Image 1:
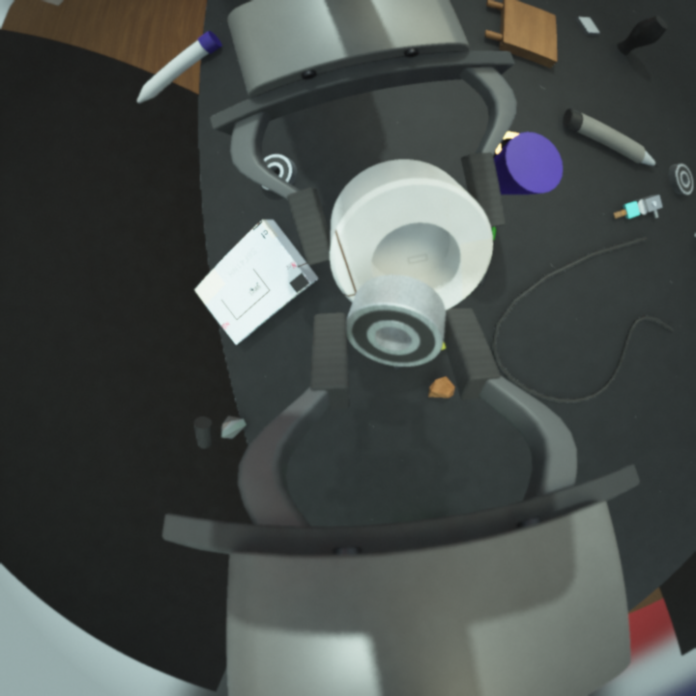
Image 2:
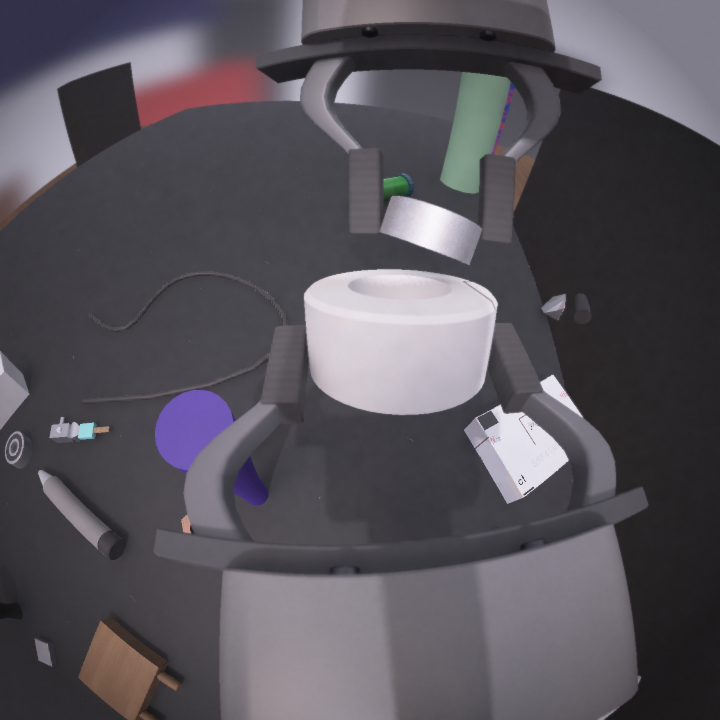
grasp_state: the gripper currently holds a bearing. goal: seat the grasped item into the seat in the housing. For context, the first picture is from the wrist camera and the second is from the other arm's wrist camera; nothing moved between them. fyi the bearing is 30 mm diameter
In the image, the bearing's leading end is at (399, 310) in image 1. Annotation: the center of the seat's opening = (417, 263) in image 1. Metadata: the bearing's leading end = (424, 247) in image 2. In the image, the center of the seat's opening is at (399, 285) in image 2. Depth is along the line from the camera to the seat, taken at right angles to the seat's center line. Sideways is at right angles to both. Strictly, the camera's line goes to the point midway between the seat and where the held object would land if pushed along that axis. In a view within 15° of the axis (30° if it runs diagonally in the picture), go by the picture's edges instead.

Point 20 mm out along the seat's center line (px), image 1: (431, 303)
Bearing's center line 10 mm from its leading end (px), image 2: (434, 218)
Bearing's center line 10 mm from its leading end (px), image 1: (394, 334)
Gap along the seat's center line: 10.2 mm
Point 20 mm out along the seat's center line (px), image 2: (401, 216)

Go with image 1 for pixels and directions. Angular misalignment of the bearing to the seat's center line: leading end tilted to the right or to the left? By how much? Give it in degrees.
18° right

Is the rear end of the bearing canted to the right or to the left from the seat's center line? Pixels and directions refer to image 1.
Left
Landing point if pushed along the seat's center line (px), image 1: (394, 290)
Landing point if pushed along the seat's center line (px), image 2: (423, 278)

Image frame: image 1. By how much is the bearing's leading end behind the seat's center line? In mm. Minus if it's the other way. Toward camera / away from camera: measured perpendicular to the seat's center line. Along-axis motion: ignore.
+8.3

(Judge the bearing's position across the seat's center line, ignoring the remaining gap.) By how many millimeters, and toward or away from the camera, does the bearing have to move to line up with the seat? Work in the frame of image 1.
8.3 mm toward the camera.

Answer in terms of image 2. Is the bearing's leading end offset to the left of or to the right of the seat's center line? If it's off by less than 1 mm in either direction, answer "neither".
Right

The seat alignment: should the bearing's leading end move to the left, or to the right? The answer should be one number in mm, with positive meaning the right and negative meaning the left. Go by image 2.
-7.1
